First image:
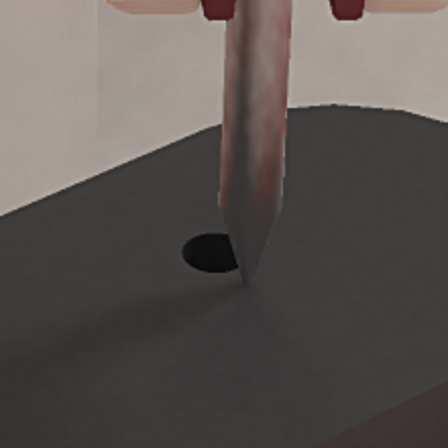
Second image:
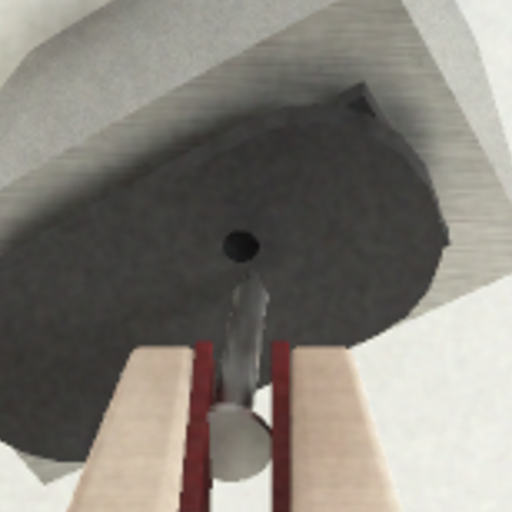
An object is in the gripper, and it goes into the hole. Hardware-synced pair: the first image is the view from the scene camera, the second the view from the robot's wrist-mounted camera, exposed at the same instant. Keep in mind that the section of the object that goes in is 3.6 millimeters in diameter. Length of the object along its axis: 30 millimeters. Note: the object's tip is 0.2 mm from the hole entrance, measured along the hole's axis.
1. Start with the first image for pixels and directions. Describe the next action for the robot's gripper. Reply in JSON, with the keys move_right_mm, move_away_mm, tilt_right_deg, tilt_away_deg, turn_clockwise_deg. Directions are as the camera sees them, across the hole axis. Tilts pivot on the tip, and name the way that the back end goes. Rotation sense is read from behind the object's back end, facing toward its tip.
{"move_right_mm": -1.9, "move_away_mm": 2.7, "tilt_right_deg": 0, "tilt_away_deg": 0, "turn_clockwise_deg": 0}
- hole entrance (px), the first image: [215, 252]
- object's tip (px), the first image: [247, 280]
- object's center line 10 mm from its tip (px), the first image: [253, 135]
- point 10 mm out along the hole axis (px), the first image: [220, 109]
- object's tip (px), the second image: [254, 271]
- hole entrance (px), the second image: [240, 246]
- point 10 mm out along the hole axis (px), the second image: [231, 294]
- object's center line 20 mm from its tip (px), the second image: [238, 377]
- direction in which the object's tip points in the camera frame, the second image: [0.03, -0.54, 0.84]
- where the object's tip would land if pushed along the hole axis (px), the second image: [254, 270]
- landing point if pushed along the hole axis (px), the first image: [247, 282]
